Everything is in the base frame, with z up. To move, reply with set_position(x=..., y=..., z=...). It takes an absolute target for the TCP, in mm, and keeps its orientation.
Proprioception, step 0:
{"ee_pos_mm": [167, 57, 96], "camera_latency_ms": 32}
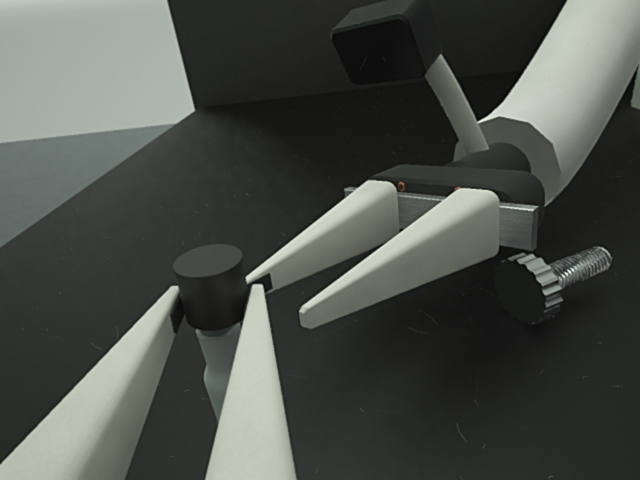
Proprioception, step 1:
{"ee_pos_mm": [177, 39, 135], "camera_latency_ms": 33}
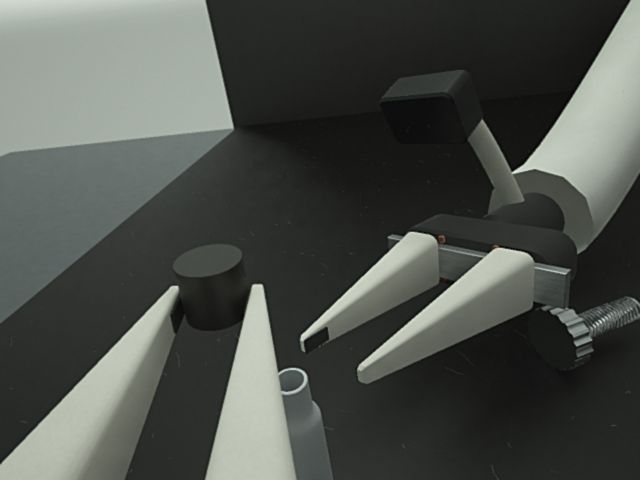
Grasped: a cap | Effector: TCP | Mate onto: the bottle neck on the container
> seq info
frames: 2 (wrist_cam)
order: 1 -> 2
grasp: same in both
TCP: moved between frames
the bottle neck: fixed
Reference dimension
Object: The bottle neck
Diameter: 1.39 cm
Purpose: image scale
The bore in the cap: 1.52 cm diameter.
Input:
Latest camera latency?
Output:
33 ms
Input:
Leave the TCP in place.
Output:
set_position(x=177, y=39, z=135)
